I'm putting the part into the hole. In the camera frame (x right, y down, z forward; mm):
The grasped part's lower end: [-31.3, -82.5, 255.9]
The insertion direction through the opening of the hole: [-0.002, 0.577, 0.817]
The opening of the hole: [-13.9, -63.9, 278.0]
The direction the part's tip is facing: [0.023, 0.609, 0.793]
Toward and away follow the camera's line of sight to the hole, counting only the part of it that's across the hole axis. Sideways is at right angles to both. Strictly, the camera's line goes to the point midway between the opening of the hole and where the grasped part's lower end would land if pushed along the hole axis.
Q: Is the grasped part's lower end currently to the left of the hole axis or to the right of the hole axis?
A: Left
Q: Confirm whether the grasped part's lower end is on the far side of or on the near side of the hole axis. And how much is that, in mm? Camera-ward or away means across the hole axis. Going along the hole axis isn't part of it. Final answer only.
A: Far side, 4.3 mm
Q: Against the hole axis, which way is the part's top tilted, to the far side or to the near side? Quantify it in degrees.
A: Far side, 2.4°
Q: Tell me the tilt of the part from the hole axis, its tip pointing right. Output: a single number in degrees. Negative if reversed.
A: 1.2
